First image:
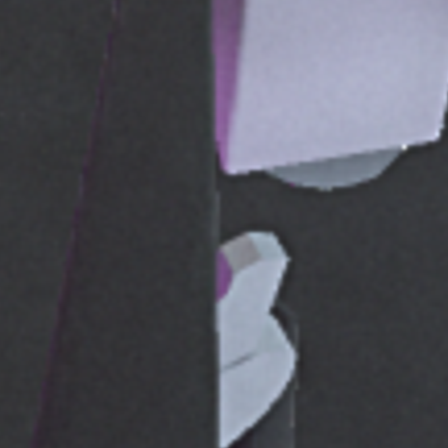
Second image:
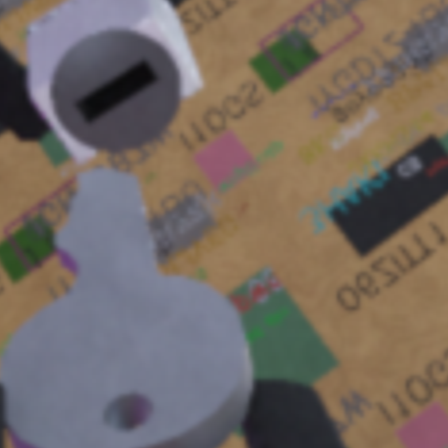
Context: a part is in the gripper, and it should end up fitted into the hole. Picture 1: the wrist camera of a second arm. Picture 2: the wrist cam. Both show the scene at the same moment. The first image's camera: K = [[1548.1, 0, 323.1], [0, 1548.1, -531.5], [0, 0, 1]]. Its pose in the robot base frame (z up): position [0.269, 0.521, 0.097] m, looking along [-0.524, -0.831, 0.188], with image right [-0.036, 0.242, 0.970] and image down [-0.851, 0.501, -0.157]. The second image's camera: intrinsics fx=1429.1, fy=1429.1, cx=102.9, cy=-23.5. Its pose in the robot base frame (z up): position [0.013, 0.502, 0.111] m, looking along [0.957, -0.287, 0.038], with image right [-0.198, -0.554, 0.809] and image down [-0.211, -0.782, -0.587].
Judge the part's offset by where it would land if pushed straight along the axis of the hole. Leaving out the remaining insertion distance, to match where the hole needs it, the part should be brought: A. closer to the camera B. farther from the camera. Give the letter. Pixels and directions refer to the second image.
A
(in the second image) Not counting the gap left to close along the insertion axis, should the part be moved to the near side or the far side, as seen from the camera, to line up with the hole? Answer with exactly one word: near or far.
near
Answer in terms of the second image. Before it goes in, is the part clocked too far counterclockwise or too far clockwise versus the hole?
clockwise
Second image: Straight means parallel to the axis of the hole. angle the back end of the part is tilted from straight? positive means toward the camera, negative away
-8°
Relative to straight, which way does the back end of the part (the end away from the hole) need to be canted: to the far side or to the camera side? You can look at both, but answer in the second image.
Camera side
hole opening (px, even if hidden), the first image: (317, 101)
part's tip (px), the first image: (241, 253)
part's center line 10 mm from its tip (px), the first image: (222, 311)
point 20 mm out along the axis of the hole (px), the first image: (291, 259)
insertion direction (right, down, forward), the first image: [0.11, -0.87, -0.49]
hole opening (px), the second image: (116, 91)
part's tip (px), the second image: (92, 180)
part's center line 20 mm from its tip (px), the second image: (112, 304)
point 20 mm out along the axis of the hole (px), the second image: (132, 166)
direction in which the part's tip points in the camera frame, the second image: [-0.10, -0.42, 0.90]
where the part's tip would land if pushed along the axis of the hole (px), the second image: (82, 111)
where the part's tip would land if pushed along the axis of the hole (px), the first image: (261, 111)
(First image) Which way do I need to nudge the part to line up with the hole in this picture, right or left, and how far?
Right, 4.2 mm
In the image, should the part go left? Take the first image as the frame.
No
